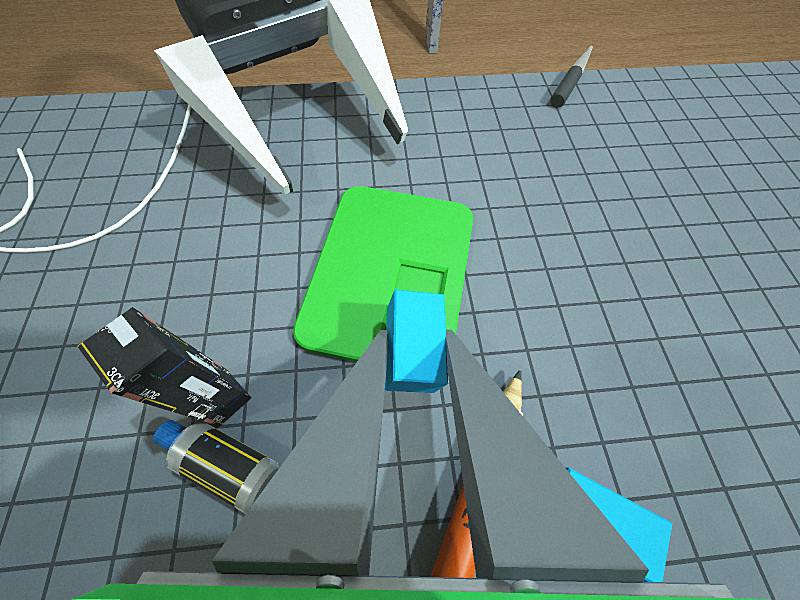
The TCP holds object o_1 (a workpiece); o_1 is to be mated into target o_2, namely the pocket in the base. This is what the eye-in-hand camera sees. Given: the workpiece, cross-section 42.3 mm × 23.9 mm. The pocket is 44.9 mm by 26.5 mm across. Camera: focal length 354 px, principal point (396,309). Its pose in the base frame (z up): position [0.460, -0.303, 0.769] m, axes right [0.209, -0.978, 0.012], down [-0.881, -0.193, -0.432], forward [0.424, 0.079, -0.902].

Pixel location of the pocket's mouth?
(415,298)

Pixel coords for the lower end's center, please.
(409,349)

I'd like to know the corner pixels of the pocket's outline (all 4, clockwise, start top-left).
(400,261), (444,270), (432,339), (384,330)

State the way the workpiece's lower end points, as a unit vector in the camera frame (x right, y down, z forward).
[-0.19, 0.40, 0.90]

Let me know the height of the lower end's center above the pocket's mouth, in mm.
9.8

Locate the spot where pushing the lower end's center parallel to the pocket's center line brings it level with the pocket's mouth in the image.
(408,355)

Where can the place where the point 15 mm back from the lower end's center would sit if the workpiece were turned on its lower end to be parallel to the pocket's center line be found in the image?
(410,338)

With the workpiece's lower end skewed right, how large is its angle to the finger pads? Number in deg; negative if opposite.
-13

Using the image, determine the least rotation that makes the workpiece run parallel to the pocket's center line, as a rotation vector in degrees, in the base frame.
[-10, 0, 0]

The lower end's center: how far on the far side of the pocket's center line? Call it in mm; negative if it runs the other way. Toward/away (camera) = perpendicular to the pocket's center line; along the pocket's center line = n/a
-34.0

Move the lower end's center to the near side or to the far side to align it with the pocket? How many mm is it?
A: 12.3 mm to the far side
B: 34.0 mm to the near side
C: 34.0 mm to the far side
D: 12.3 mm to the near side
C

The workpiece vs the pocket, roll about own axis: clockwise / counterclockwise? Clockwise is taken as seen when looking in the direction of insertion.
Counterclockwise

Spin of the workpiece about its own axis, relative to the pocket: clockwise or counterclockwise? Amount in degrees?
11° counterclockwise

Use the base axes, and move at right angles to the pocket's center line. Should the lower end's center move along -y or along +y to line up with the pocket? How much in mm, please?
2.4 mm +y
